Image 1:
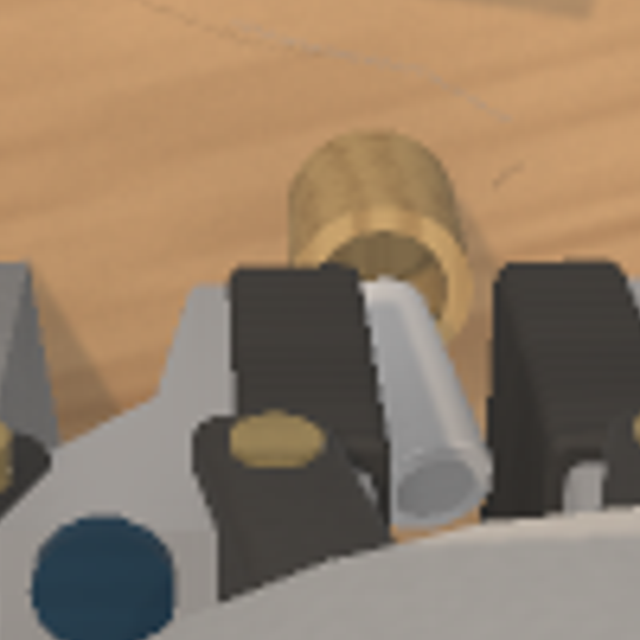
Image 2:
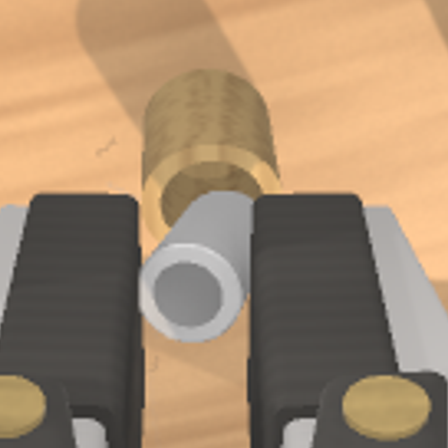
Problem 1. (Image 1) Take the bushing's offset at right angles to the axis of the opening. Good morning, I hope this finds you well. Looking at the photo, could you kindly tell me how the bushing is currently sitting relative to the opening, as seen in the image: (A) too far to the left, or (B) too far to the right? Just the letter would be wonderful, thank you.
A
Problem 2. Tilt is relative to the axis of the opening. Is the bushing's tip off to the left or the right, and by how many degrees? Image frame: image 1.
The left, 11°
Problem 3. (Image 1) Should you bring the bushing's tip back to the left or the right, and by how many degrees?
The right, 11°
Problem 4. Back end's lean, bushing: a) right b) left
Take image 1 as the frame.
a
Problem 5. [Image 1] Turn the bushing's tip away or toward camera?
away
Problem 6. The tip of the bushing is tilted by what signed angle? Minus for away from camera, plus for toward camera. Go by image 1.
+19°
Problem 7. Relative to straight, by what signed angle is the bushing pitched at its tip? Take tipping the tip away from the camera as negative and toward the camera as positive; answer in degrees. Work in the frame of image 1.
+19°
